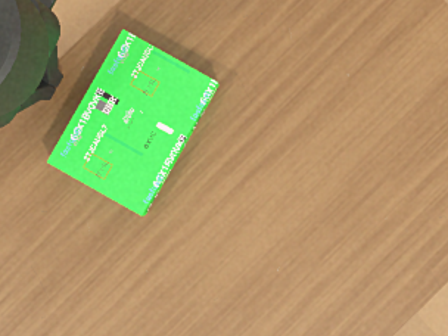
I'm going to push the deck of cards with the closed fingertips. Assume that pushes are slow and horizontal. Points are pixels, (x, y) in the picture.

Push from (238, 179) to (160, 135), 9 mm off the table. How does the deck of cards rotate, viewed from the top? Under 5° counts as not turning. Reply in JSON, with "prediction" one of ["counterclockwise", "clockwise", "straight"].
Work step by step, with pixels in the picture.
In the picture, it goes mostly left.
The center of mass is at (134, 123).
The push's line passes through the center of mass.
Pushing left, through the center of mass, slides it with almost no turn.
Answer: {"prediction": "straight"}
